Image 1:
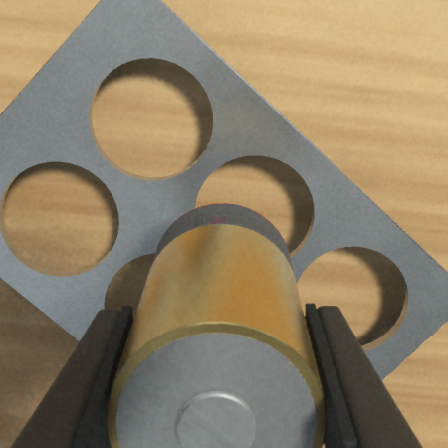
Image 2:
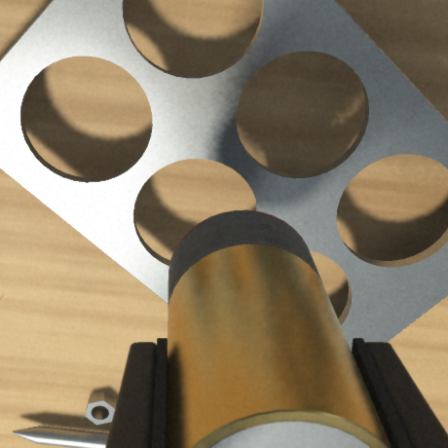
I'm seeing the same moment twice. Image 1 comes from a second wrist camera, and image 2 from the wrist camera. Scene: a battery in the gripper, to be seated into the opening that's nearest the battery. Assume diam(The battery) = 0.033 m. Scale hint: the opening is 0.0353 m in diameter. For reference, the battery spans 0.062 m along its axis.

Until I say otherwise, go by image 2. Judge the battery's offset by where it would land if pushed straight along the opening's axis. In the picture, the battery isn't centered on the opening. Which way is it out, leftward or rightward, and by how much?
Rightward, 9.4 mm
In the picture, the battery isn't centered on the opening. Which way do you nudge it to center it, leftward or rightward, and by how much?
Leftward, 9.4 mm
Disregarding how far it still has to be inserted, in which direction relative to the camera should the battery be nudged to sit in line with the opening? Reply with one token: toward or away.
away
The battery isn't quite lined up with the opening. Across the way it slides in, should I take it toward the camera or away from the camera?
away
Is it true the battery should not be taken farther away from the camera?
No
